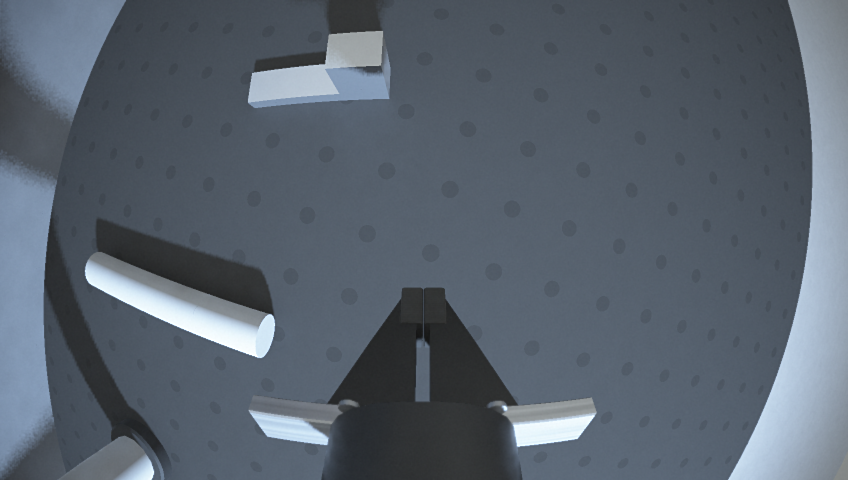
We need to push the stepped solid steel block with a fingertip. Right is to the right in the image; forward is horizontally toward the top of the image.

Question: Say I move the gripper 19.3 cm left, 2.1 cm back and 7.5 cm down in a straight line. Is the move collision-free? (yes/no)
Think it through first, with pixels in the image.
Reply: Path of the gripper's tip: (423, 300) to (160, 298)
Height above the table: 14.2 cm to 6.7 cm
Nothing is in the way.
Answer: yes
